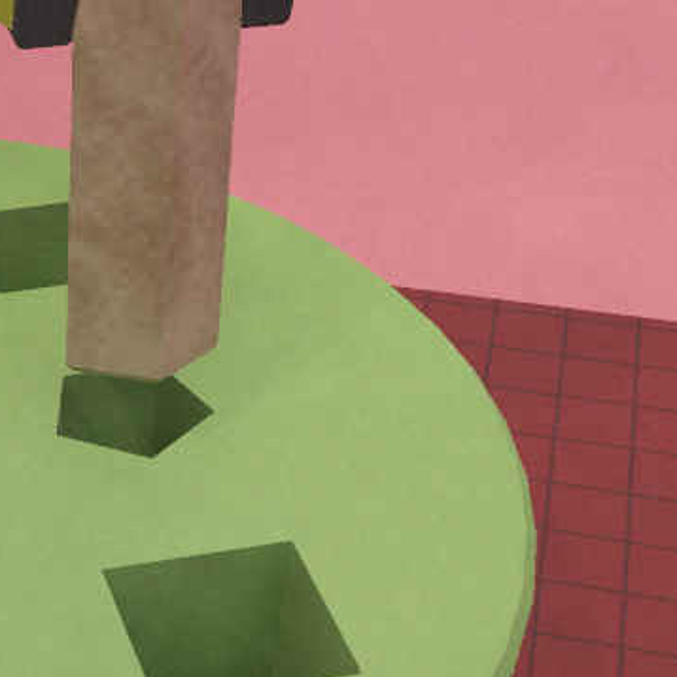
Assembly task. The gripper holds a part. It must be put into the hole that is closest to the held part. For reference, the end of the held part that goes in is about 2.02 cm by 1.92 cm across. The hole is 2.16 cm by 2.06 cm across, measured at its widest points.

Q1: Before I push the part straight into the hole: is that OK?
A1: Not yet. Swing the part's top 10° to the near side, pivoting on its tip. Roll it 3° clockwise, as seen from its top. Shift the part 2.2 mm to the far side. Then slide it straight in.
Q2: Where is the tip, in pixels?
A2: (133, 353)
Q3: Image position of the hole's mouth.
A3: (128, 408)
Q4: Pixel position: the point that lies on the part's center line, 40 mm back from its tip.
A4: (147, 34)
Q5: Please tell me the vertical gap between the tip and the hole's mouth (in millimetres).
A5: 10.2 mm
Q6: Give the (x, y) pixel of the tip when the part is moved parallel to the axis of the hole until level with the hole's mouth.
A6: (129, 417)
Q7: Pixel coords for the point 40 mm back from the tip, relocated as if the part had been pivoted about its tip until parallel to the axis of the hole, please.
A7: (150, 55)
